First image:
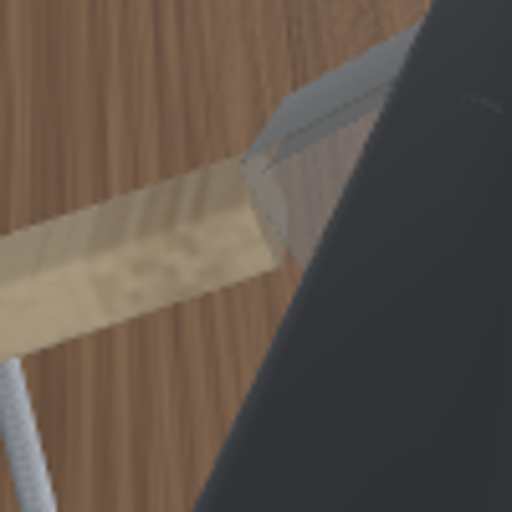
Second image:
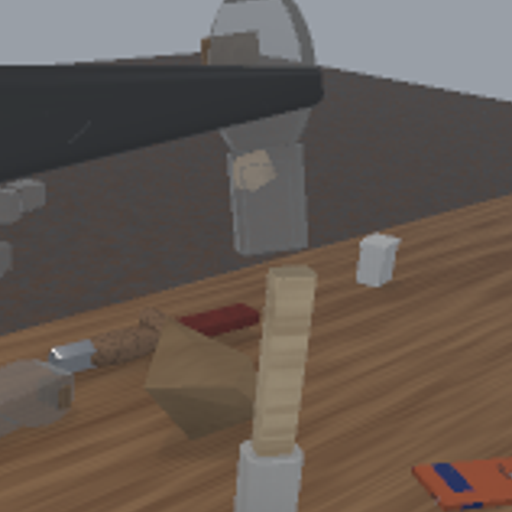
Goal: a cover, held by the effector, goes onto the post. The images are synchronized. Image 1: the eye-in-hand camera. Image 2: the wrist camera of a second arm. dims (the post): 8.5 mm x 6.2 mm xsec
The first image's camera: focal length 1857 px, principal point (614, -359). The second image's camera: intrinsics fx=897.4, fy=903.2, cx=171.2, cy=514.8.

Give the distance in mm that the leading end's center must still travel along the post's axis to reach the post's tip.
3.7 mm

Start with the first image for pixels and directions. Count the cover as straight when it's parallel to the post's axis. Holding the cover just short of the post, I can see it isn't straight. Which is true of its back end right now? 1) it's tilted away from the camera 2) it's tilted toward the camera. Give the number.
2

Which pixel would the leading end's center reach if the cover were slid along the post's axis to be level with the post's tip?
(251, 207)

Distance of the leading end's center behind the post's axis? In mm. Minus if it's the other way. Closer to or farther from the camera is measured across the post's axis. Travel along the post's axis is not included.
-4.7

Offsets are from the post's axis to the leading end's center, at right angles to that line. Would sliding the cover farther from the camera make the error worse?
No

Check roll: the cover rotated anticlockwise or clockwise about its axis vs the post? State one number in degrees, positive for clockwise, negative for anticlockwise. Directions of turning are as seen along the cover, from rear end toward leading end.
11

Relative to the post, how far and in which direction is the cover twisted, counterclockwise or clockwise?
It's twisted 11° clockwise.

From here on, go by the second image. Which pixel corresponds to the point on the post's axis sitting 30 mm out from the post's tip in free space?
(312, 104)

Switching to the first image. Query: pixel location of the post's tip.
(269, 206)

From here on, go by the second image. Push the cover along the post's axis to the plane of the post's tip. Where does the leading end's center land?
(269, 268)

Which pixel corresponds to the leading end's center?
(271, 249)

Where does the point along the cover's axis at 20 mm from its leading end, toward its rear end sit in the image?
(263, 137)

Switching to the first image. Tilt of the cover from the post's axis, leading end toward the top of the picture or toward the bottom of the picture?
down

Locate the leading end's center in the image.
(300, 190)

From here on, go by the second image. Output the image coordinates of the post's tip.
(292, 271)

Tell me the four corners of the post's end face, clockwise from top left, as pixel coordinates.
(267, 267), (307, 265), (318, 276), (277, 278)

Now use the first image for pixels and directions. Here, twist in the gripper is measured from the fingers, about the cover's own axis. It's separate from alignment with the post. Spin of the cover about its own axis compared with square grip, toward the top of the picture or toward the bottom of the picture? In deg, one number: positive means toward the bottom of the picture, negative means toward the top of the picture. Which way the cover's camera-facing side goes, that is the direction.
-11

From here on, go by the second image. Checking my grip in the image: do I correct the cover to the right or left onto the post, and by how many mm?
Right, 4.6 mm

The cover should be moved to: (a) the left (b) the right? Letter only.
b

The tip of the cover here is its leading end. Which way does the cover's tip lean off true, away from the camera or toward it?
Toward

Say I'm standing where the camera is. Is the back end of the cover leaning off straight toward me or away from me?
Away

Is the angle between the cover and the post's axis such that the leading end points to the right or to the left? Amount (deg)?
10° right

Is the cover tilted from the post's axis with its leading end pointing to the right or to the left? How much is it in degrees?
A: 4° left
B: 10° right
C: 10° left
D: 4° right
B
